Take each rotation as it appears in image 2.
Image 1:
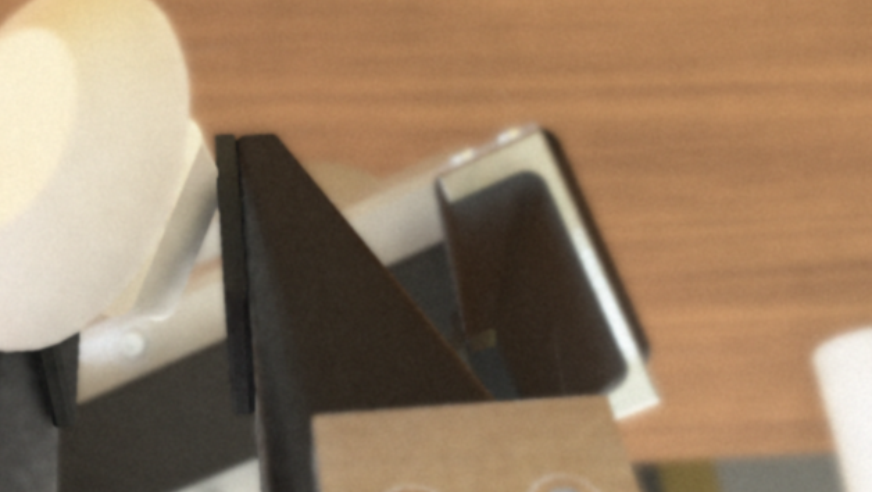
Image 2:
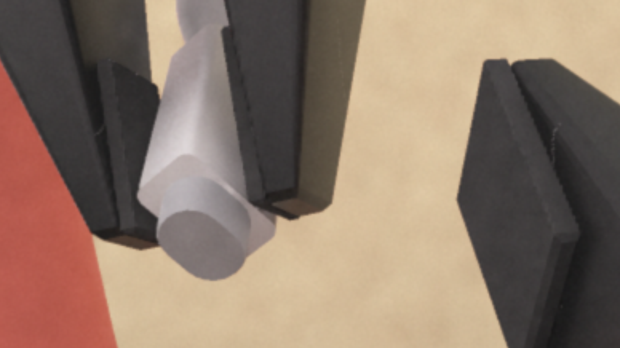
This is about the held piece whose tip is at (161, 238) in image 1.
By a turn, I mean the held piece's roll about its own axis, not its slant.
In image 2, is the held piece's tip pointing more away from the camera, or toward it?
Toward
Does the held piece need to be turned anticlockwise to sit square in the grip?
No
